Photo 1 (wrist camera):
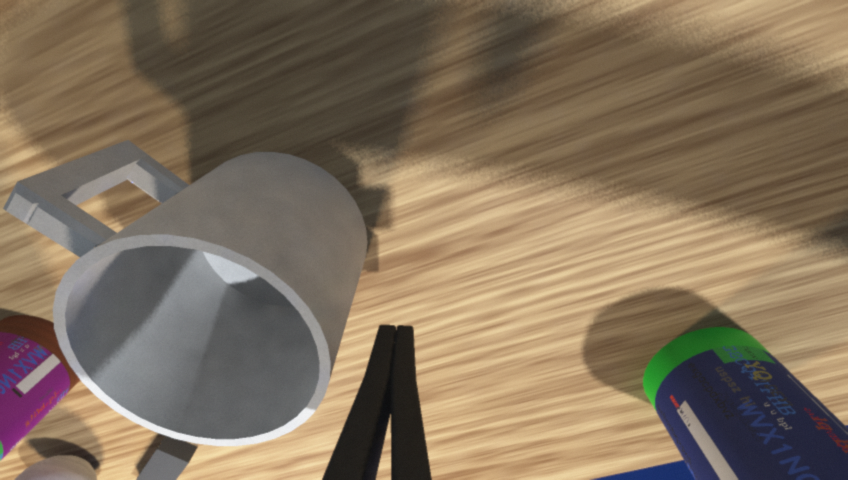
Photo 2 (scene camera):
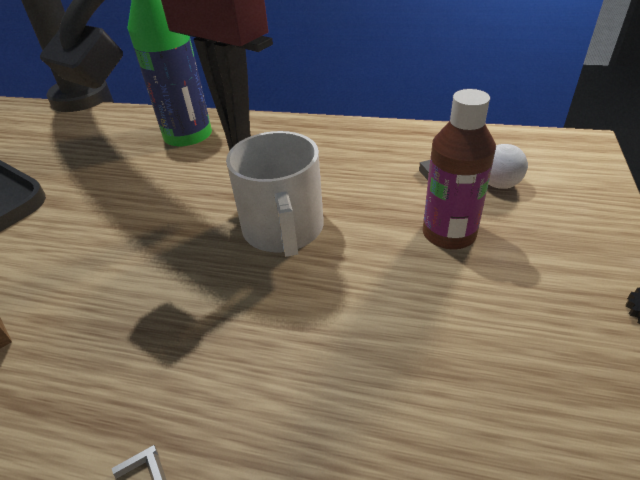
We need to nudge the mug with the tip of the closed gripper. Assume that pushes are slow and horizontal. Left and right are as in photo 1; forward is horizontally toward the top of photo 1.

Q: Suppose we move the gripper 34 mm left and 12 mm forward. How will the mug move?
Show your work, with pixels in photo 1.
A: The push goes from [396, 346] to [307, 321].
In photo 1, it goes mostly left.
The center of mass is at [242, 265]. Projected to the push's height, it's at [219, 295].
The push's line passes through the center of mass.
Pushing left, through the center of mass, slides it with almost no turn.
Answer: It slides along with almost no turn.
